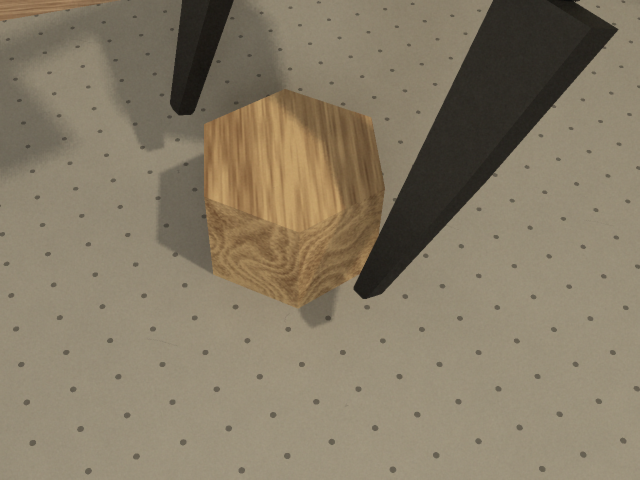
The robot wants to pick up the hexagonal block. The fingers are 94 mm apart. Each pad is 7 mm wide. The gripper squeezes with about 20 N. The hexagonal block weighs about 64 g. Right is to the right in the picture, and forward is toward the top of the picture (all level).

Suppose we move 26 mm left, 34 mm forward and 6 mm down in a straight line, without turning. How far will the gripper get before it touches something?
About 20 mm
